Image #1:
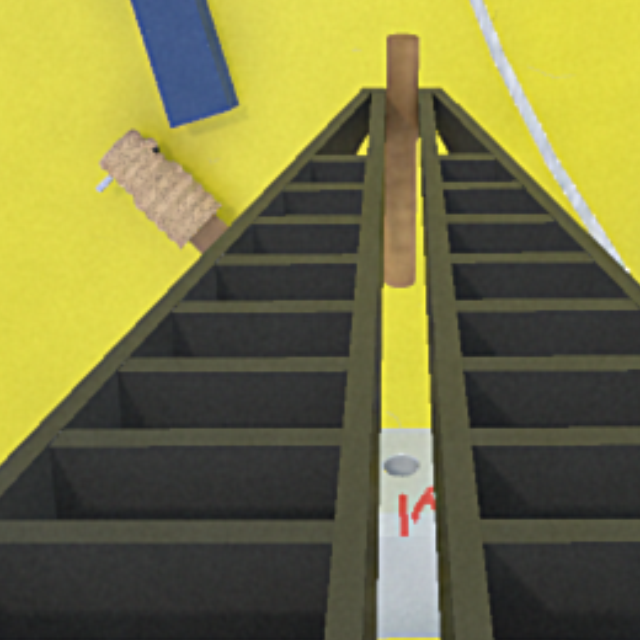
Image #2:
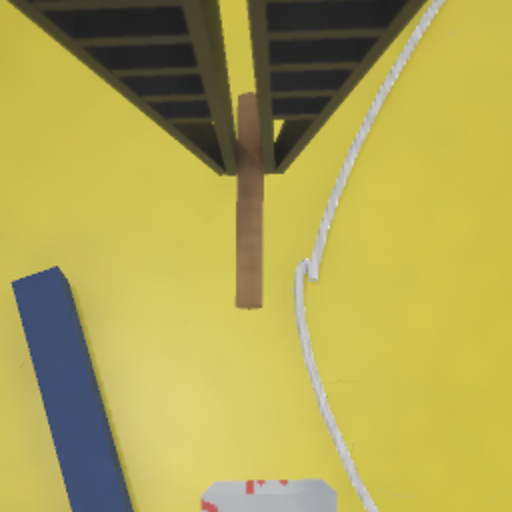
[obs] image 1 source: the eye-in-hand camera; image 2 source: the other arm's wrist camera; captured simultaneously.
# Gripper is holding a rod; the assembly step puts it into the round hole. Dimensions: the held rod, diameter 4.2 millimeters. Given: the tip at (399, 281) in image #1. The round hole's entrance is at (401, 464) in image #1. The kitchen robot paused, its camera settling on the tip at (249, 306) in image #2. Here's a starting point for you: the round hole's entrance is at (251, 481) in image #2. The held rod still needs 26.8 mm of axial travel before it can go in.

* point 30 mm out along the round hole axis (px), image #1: (398, 262)
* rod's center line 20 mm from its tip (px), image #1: (401, 135)
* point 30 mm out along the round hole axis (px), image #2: (247, 283)
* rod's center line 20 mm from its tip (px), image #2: (250, 178)
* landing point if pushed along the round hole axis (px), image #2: (252, 481)
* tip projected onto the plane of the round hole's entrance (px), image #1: (401, 459)
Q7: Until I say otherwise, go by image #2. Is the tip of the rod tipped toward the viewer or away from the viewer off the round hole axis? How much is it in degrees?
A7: 3° toward
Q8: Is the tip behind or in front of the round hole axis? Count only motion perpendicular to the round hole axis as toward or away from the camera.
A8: behind
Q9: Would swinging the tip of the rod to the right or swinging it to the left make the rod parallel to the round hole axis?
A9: right
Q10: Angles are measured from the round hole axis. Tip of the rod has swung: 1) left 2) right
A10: 1
